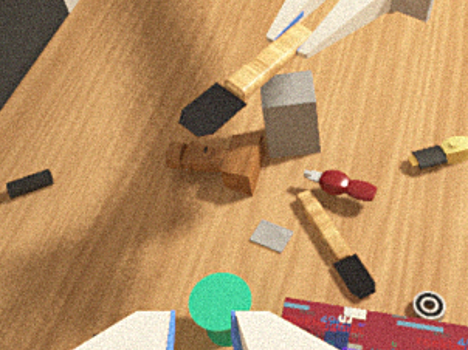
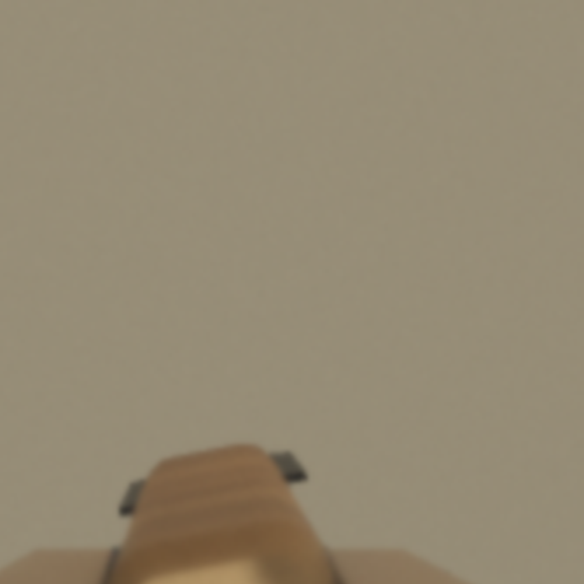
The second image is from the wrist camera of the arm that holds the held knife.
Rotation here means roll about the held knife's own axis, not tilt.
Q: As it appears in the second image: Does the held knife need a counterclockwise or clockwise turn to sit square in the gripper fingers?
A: clockwise
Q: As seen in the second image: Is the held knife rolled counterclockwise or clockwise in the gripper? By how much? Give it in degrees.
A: 11° counterclockwise
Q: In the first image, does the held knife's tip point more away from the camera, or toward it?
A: toward
